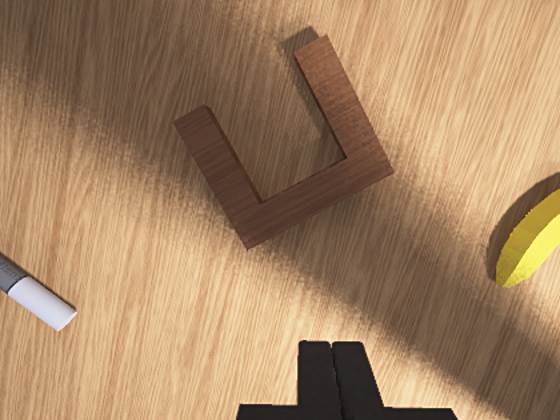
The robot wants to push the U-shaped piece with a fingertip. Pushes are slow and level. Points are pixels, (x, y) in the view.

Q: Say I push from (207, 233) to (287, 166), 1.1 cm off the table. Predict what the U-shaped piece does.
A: It slides along with almost no turn.
